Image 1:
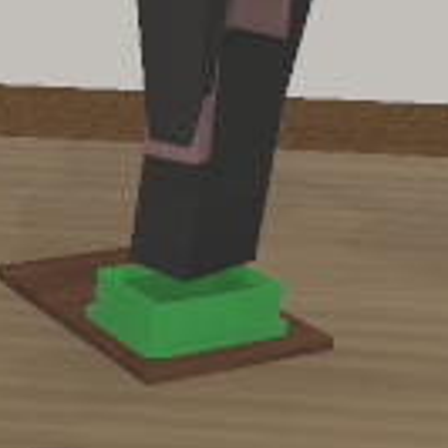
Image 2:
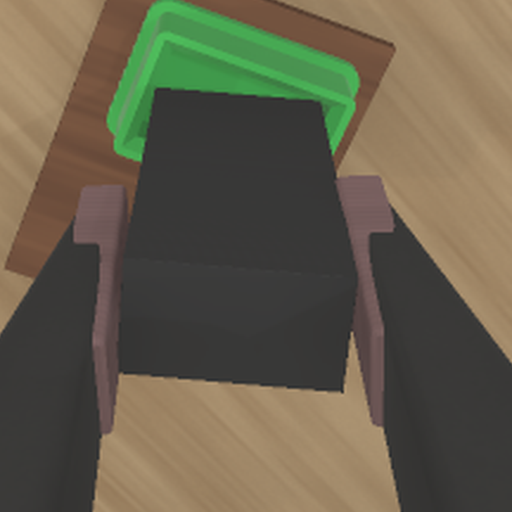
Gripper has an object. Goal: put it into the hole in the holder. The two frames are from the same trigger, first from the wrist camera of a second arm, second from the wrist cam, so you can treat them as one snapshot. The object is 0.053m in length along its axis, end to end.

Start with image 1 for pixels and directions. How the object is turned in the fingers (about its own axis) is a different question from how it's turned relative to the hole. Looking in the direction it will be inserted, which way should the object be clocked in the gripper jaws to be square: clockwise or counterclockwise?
Counterclockwise
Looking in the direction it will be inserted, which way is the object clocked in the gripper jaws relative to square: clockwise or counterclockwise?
Clockwise
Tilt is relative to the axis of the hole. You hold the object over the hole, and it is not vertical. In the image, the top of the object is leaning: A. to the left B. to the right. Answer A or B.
B
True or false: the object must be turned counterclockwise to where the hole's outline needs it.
False
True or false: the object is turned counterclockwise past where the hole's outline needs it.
True
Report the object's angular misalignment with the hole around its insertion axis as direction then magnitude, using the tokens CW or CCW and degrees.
CCW 17
